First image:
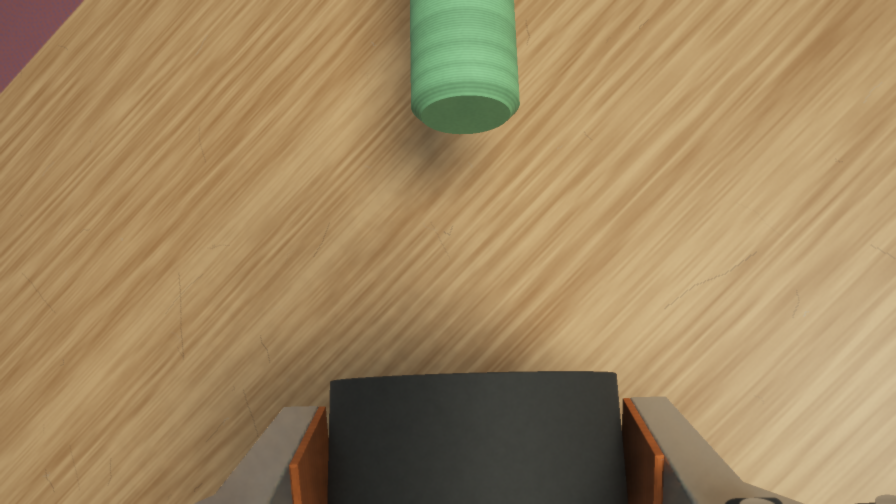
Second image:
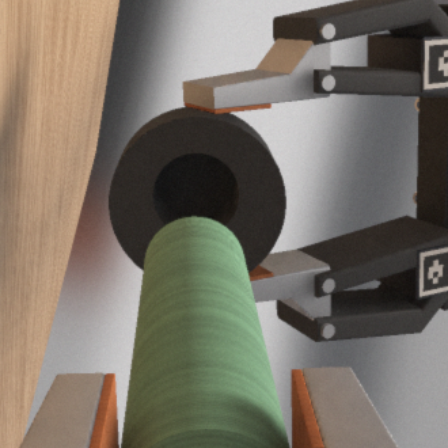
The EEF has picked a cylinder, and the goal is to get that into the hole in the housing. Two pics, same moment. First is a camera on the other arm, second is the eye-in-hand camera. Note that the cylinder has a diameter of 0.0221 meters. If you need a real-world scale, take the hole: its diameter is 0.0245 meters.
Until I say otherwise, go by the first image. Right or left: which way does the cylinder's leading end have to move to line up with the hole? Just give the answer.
right
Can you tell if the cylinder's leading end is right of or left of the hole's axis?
left
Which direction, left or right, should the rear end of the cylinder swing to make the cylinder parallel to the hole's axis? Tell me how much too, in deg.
0°
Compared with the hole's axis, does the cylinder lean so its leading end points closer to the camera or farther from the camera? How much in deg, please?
farther, 1°
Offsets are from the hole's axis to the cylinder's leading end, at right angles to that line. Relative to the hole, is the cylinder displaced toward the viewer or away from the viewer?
Away from the viewer
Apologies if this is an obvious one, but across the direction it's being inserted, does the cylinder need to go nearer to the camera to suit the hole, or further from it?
nearer
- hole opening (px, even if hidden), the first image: (487, 377)
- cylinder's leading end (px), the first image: (465, 116)
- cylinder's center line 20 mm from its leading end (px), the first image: (462, 27)
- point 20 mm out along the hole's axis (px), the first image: (483, 269)
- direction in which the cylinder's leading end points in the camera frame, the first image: [0.03, 0.97, -0.23]
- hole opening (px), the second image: (196, 195)
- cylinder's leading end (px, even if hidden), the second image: (194, 262)
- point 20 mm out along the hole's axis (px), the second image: (196, 214)
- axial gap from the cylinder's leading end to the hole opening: 51.8 mm
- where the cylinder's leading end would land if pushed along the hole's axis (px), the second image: (193, 203)
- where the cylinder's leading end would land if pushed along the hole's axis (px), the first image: (474, 378)
